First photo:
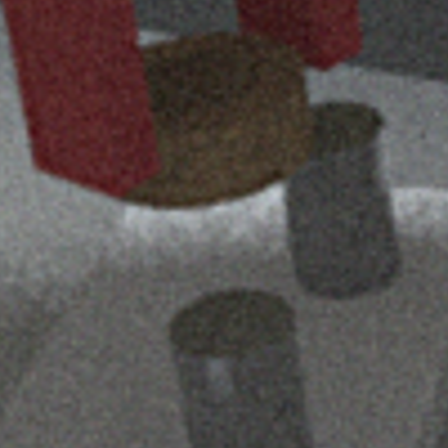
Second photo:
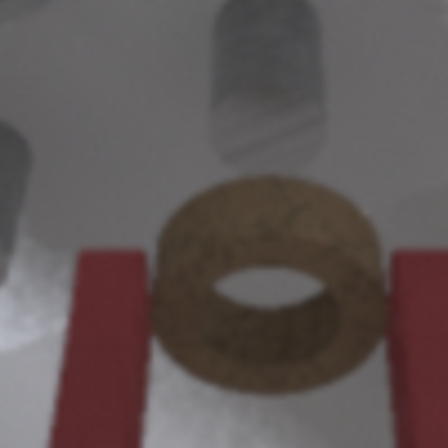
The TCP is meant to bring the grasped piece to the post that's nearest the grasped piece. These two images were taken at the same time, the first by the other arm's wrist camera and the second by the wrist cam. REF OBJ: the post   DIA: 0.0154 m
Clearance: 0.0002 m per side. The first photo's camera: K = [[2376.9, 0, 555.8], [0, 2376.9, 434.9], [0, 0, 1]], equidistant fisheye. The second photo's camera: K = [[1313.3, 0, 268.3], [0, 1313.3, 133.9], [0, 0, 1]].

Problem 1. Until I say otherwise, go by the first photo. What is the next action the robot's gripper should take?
It's lined up and straight, so push it straight on.
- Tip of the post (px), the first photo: [230, 322]
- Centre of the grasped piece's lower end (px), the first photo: [202, 155]
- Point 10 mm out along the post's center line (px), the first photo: [218, 251]
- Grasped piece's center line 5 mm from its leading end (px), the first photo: [196, 116]
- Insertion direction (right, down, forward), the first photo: [0.07, 0.81, 0.58]
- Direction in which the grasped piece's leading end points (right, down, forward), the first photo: [0.07, 0.81, 0.58]
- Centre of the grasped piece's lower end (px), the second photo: [268, 258]
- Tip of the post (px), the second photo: [267, 132]
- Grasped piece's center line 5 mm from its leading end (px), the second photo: [268, 290]
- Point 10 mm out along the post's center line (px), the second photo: [267, 184]
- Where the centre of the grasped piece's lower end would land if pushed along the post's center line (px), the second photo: [268, 131]
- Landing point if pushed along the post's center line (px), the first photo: [230, 323]
